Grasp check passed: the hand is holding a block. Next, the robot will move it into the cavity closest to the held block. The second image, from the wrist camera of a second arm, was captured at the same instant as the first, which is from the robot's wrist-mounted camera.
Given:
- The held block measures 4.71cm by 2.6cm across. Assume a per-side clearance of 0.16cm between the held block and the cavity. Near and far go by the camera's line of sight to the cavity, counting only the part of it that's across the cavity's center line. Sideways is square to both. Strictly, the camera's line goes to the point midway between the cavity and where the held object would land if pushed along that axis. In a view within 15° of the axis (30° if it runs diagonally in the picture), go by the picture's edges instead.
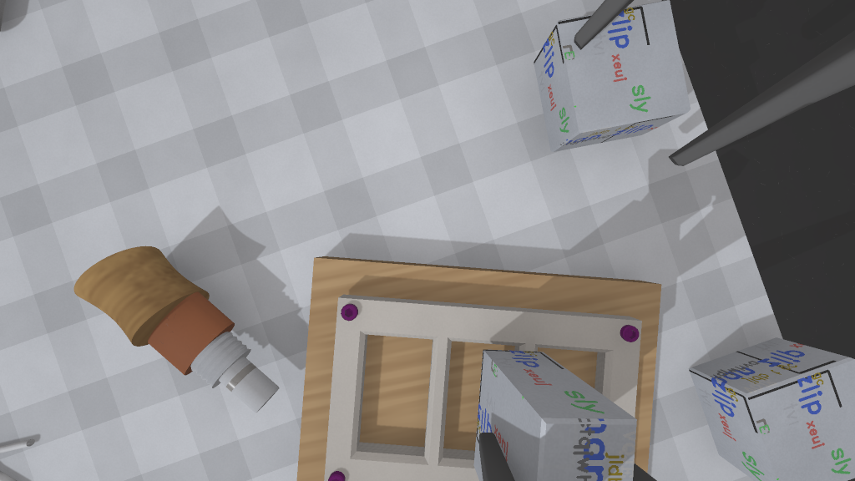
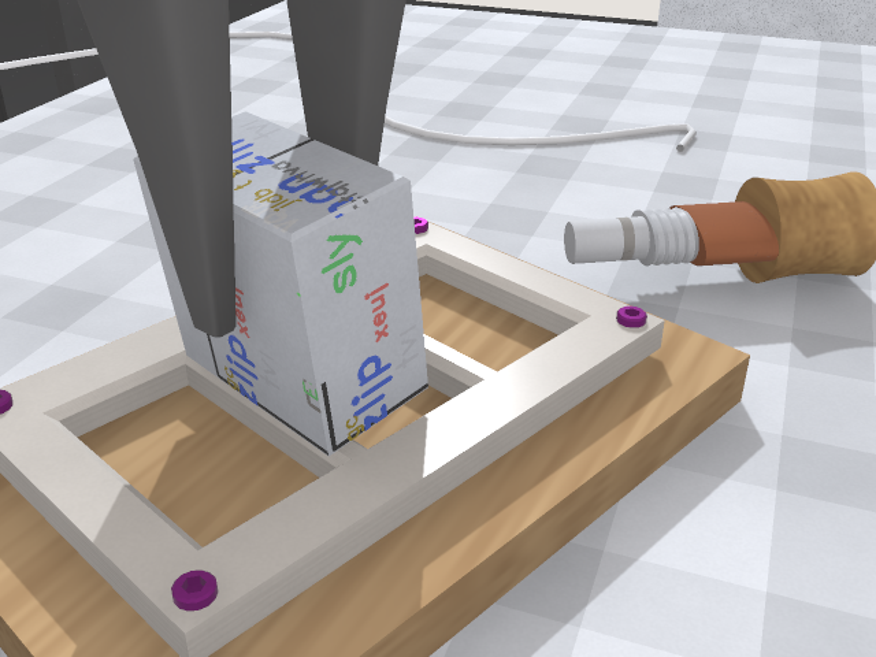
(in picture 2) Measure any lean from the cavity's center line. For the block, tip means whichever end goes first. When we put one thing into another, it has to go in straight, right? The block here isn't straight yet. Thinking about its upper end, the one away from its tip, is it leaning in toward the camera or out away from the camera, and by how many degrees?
In toward the camera, 4.7 degrees.

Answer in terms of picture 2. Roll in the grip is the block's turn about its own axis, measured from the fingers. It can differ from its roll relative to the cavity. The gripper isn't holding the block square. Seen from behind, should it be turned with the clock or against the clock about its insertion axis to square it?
It should be turned against the clock.

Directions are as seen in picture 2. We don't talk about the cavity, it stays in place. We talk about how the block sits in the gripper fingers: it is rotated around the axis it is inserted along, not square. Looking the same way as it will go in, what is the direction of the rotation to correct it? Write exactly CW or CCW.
CCW

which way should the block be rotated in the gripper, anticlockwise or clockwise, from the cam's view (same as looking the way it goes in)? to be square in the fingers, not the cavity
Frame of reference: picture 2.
anticlockwise

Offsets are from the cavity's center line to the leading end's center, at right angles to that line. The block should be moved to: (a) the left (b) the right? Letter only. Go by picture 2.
b

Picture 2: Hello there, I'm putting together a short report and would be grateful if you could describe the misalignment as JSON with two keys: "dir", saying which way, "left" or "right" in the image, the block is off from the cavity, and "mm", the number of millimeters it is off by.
{"dir": "left", "mm": 7.6}

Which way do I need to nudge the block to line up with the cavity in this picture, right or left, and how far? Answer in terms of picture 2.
Right, 7.6 mm

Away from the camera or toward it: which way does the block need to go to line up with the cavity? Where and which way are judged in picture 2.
away

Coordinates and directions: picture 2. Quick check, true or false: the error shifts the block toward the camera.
True

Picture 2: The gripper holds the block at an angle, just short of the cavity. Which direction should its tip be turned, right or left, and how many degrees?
Left, 4.4 degrees

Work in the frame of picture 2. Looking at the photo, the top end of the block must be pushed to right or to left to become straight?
right

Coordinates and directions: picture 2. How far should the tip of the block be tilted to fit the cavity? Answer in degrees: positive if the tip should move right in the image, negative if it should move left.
-4.4°
